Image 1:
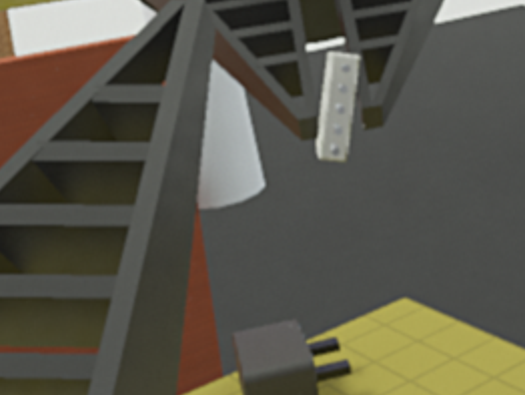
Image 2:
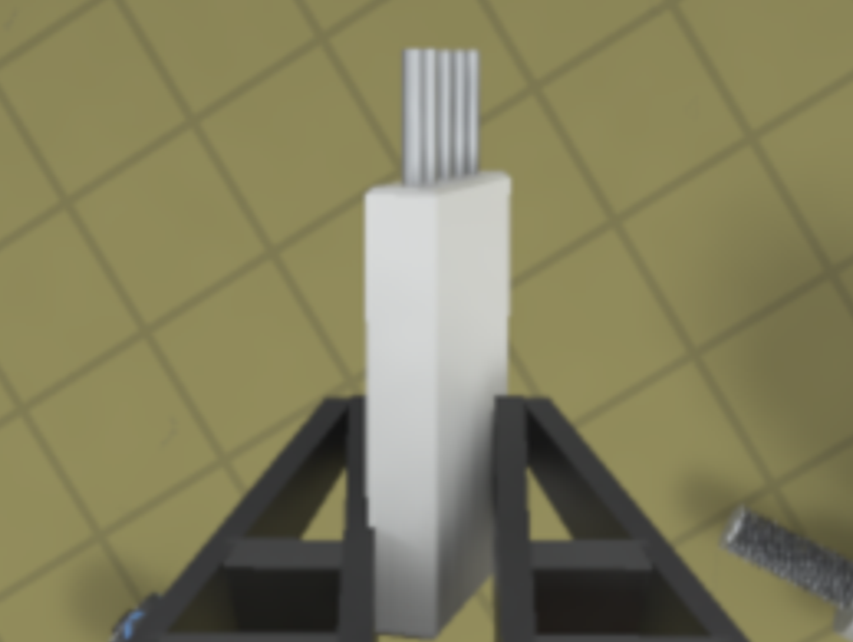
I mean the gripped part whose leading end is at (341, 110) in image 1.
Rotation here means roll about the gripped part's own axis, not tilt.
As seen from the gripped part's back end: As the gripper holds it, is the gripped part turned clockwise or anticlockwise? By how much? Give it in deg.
anticlockwise, 17 degrees
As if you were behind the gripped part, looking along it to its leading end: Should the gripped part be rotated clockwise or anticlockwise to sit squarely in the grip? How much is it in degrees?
clockwise, 17 degrees
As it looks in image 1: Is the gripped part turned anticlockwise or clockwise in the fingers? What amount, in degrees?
clockwise, 17 degrees
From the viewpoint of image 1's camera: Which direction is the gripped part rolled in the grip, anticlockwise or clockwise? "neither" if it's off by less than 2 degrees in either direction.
clockwise
